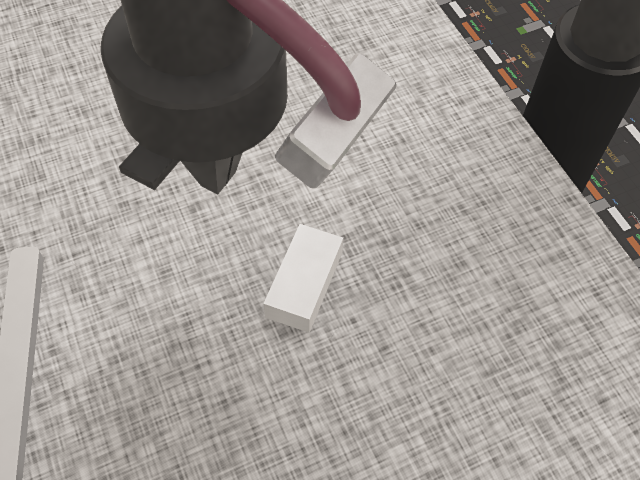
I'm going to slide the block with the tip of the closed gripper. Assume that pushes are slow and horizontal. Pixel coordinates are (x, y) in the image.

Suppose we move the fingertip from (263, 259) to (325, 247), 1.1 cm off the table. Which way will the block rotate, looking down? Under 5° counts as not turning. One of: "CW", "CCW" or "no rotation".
CW
